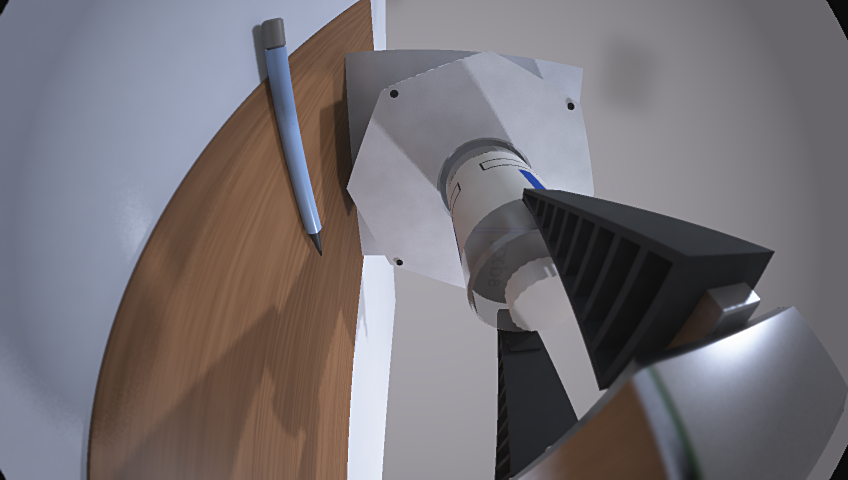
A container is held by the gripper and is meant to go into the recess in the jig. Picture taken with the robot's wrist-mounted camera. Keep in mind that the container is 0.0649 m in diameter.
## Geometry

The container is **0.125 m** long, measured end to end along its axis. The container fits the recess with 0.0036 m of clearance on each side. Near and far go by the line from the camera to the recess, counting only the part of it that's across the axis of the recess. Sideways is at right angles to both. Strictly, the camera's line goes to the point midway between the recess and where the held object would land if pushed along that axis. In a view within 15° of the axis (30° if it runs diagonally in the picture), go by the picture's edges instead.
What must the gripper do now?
It's lined up and straight, so slide it straight in.
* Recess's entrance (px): (486, 185)
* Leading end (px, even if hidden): (488, 186)
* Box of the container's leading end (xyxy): [448, 147, 526, 221]
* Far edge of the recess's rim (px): (505, 221)
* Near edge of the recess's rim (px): (464, 146)
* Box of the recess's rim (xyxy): [439, 140, 530, 226]
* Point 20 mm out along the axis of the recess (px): (492, 196)
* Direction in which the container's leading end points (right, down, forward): [0.00, -0.55, 0.84]
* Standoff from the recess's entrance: 2.3 mm
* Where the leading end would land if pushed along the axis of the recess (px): (487, 185)
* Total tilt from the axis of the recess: 0 degrees
